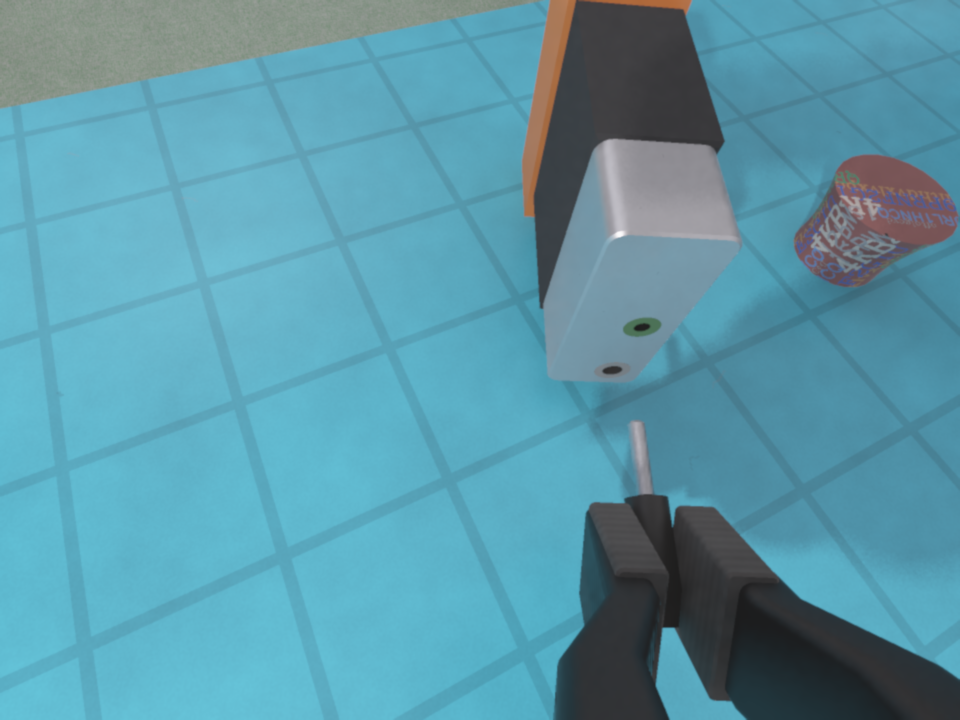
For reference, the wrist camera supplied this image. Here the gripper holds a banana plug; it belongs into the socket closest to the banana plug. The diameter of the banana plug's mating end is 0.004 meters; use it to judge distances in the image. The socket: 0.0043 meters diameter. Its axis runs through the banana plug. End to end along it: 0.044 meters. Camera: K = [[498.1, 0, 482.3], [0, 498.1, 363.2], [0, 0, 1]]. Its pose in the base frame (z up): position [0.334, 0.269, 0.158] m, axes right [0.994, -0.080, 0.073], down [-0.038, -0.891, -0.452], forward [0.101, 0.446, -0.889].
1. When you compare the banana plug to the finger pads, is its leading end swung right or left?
left
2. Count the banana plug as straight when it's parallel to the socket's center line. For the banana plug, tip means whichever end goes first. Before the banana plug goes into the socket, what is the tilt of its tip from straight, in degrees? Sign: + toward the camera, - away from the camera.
+3°
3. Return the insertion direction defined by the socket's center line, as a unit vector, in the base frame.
[0.08, 1.00, 0.00]
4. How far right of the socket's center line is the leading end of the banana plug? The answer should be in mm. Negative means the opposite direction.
-4.9
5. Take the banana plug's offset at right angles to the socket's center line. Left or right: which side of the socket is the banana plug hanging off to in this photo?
left
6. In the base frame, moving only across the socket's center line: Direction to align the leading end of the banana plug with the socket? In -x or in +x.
+x
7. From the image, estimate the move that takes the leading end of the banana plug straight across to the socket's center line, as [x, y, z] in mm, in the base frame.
[5.0, -0.4, 0.7]
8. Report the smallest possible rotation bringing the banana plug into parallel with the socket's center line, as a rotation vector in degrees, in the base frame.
[-3, 0, 0]
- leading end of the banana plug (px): (635, 421)
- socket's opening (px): (641, 327)
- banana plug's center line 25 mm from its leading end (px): (650, 530)
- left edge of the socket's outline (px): (633, 328)
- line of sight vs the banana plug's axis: 73 degrees
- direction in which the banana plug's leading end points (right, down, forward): [0.00, -0.91, 0.41]
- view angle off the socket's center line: 60 degrees
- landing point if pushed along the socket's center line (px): (622, 327)
